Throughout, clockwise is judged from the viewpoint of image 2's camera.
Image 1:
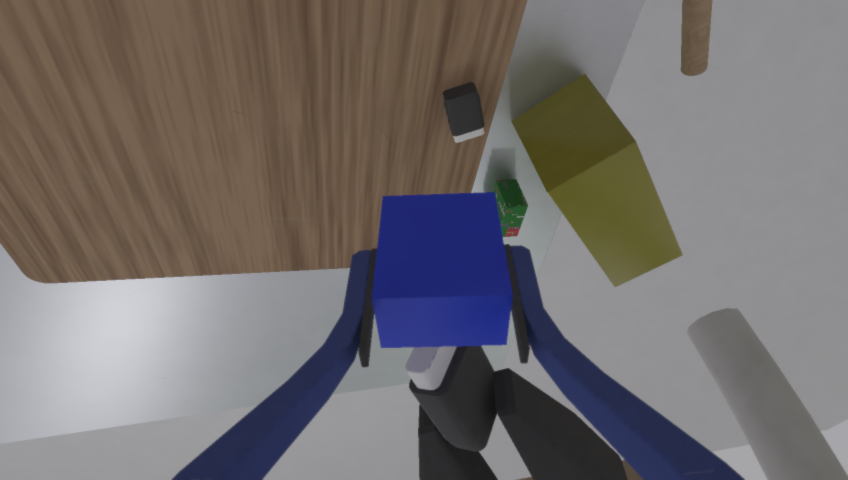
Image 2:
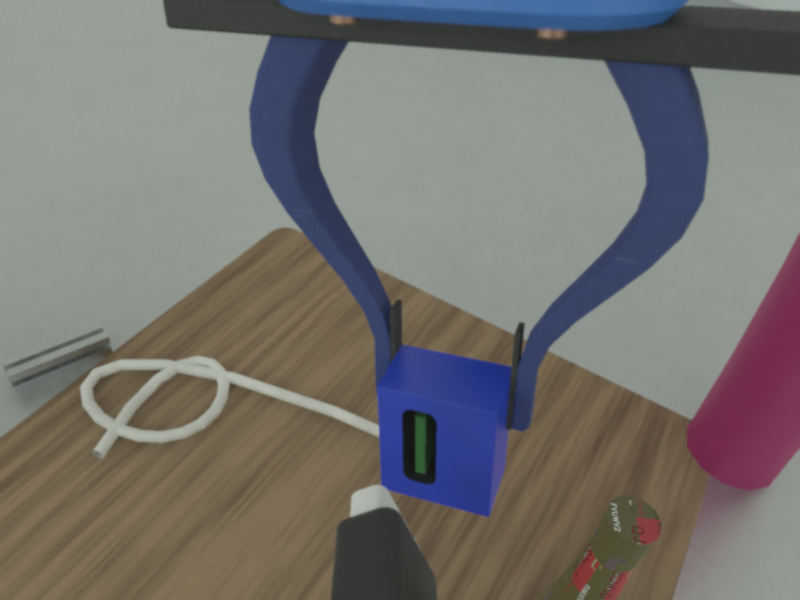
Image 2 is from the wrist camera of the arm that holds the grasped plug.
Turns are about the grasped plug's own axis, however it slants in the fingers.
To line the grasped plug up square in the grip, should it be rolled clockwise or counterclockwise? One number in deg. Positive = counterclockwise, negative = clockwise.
-23
